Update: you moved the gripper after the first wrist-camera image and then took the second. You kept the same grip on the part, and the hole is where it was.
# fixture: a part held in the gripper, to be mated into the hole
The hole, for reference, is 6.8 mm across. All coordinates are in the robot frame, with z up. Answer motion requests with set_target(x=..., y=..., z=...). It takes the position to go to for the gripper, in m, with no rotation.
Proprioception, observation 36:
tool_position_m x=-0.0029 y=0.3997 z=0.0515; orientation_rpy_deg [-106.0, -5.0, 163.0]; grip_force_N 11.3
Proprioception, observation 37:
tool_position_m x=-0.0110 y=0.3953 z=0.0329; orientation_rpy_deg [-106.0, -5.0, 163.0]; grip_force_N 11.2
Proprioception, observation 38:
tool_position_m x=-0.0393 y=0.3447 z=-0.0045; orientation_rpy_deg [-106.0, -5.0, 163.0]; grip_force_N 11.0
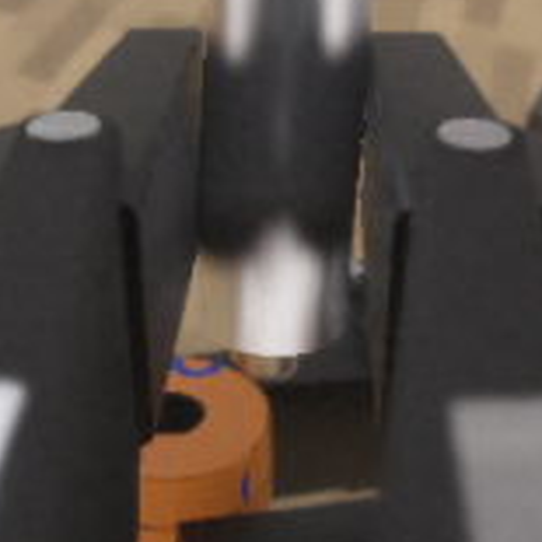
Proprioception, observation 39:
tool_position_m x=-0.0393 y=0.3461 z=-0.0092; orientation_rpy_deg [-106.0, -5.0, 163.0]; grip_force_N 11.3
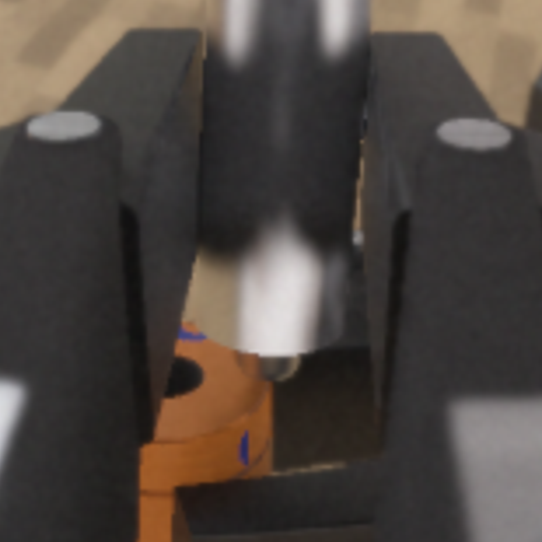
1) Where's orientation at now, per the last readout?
[-106.0, -5.0, 163.0]

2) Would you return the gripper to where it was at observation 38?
set_target(x=-0.0393, y=0.3447, z=-0.0045)
